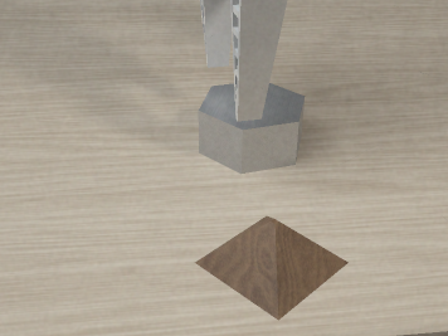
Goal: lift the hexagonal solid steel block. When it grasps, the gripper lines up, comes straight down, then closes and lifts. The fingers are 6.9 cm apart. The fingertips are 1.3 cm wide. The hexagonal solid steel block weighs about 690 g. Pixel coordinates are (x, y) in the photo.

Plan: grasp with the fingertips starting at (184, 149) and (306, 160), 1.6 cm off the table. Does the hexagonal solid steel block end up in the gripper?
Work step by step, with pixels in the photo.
Way in: clear.
The fingers overlap it by 1.4 cm from their tips.
They meet a corner or a slope.
That's too steep for friction to hold.
Answer: No.
